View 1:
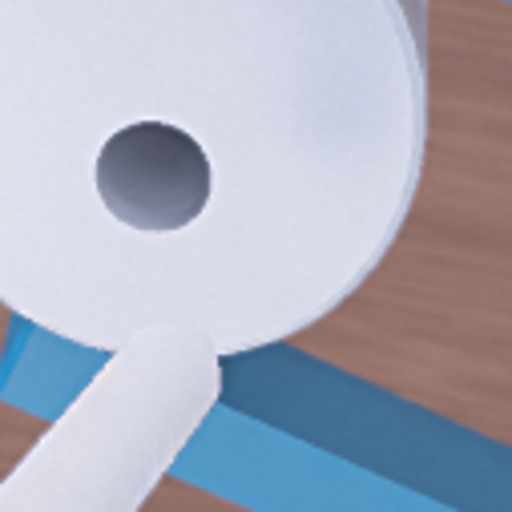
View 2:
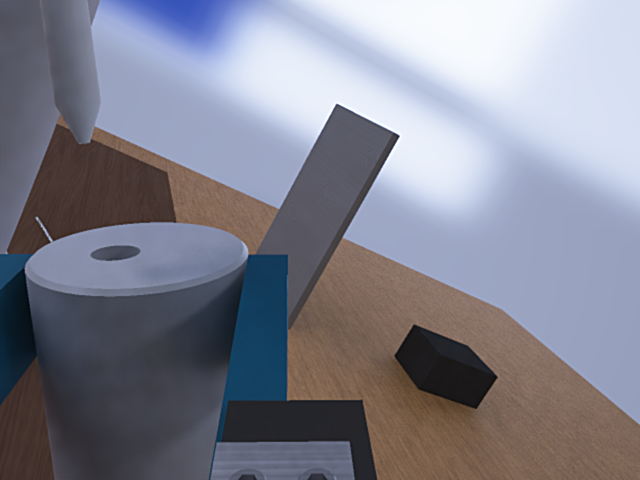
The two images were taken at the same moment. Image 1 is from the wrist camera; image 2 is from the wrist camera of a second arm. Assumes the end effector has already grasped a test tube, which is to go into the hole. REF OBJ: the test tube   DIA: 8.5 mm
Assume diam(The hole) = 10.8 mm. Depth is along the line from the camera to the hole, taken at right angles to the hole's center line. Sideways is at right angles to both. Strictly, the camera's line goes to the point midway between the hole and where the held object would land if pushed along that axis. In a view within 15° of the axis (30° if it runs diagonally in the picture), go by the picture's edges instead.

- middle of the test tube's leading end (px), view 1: (198, 337)
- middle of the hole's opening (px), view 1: (153, 177)
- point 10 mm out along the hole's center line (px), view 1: (140, 213)
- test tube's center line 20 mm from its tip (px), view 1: (119, 437)
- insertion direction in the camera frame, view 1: [-0.02, -0.44, 0.90]
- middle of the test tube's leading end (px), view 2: (83, 143)
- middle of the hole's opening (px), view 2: (115, 252)
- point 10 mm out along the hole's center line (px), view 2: (111, 209)
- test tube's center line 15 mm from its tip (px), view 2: (73, 65)
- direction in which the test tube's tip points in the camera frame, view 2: [0.09, 0.99, 0.12]
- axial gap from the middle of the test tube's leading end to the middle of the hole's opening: 2.58 cm
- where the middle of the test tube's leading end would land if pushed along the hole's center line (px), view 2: (96, 265)
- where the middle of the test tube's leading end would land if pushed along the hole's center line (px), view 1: (224, 232)

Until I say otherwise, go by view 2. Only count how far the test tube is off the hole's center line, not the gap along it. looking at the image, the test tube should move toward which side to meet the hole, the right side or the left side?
the right side

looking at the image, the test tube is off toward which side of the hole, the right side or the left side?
the left side

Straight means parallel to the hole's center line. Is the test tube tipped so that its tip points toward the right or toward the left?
Its tip points toward the right.

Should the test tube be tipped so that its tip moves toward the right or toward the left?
Its tip should move toward the left.

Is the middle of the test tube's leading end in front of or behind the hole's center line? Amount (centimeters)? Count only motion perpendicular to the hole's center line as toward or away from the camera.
in front, 0.72 cm

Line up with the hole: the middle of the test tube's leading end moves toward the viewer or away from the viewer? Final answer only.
away

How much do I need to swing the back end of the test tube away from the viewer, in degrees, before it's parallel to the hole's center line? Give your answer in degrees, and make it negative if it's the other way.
-11.7

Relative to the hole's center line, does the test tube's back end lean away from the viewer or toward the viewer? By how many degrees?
away, 11.7 degrees
